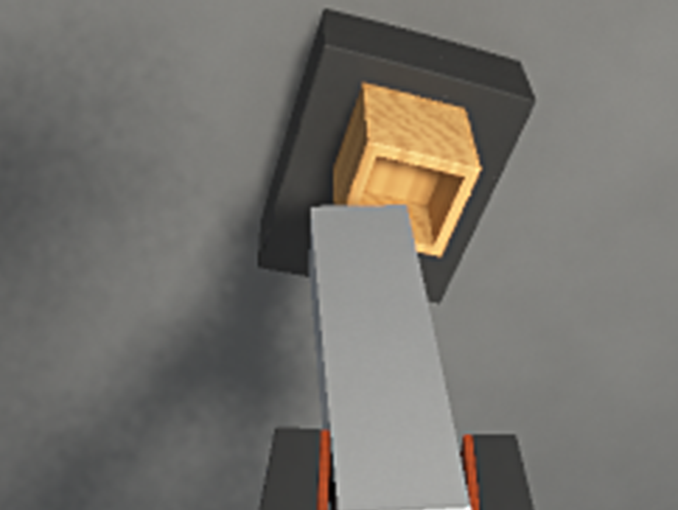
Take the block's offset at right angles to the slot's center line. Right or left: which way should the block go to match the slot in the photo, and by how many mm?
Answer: Right, 12 mm
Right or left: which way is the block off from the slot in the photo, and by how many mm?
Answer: Left, 12 mm
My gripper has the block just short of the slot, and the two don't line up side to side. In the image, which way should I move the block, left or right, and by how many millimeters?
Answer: Right, 12 mm
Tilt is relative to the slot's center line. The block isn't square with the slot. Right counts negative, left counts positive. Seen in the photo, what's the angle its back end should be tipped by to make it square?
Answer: 3°
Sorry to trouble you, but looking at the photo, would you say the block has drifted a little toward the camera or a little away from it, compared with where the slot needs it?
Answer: toward
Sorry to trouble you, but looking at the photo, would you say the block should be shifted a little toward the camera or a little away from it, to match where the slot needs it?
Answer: away
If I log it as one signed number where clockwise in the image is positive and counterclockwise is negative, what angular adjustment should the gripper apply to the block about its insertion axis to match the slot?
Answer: 14°
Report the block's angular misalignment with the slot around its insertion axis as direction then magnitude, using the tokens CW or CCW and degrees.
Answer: CCW 14
